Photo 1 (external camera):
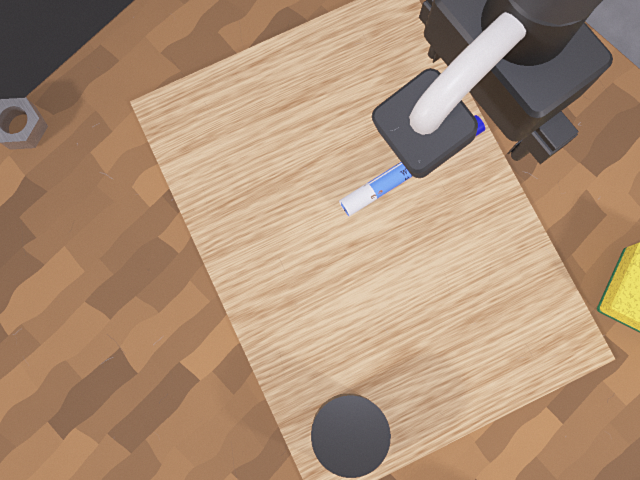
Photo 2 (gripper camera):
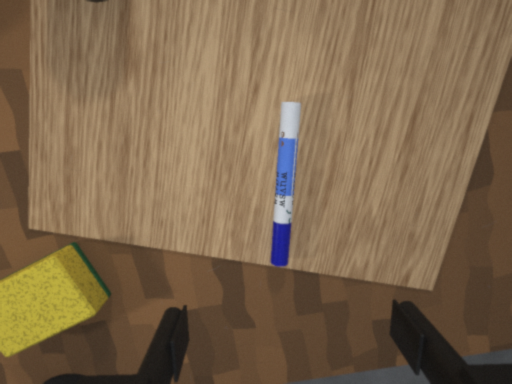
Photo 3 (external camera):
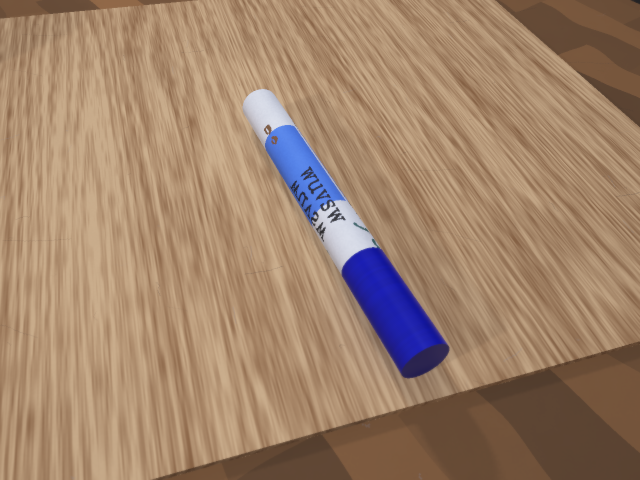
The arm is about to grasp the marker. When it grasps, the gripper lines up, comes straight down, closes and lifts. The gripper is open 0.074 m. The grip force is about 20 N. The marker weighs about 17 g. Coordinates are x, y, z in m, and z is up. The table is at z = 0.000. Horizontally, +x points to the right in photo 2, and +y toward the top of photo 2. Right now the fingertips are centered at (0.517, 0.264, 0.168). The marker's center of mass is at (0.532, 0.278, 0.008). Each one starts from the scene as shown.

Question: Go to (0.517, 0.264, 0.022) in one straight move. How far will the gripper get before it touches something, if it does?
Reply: All the way

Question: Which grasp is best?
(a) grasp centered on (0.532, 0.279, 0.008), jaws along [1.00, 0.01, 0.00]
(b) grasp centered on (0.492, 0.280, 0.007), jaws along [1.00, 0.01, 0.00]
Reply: (a)

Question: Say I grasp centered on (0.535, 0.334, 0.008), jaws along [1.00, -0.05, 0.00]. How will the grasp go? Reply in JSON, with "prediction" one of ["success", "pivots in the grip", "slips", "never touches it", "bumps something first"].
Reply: {"prediction": "success"}

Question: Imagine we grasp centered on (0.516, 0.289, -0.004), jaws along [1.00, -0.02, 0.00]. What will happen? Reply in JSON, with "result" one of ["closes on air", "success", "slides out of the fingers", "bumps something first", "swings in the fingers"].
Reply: {"result": "bumps something first"}

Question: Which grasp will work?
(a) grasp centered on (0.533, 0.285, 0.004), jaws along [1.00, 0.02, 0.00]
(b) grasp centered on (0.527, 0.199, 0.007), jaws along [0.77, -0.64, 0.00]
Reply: (a)
